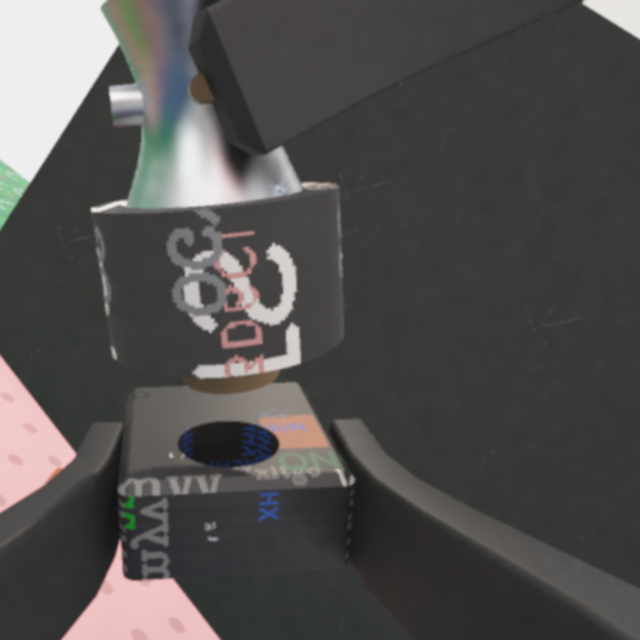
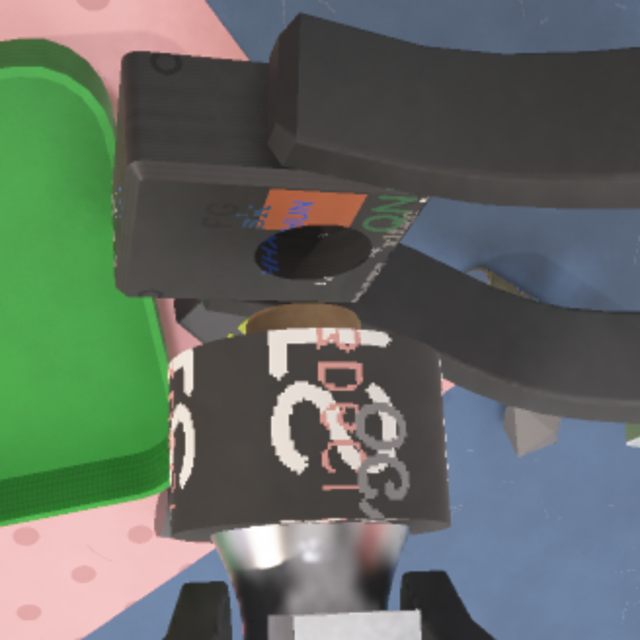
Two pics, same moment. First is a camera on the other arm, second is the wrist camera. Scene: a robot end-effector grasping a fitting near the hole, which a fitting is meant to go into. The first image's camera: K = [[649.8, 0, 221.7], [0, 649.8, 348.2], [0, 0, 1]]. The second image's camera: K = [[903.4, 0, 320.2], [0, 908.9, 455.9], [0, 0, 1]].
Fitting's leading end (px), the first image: [231, 376]
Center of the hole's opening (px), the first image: [228, 442]
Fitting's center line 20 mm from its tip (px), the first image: [219, 252]
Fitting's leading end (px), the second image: [302, 321]
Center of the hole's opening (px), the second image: [313, 253]
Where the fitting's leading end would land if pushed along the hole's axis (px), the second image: [296, 250]
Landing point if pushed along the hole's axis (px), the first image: [230, 435]
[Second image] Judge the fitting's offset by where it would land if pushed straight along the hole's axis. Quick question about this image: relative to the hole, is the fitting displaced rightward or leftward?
It's displaced leftward.
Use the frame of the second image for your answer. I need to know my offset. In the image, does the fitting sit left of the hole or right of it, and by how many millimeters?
Left of it, 2 mm
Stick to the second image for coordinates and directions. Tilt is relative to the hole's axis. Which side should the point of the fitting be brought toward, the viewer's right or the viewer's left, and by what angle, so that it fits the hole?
The viewer's left, 3°
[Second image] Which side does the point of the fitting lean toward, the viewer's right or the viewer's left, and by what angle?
The viewer's right, 3°
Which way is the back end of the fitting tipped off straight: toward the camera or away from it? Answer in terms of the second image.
The back end is tipped away from the camera.
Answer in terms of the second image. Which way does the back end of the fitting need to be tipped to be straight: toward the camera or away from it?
The back end needs to be tipped toward the camera.
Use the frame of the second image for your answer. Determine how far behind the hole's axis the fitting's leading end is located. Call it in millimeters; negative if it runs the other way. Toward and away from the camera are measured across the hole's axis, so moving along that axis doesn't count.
-1
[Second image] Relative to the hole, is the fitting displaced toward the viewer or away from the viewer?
Toward the viewer
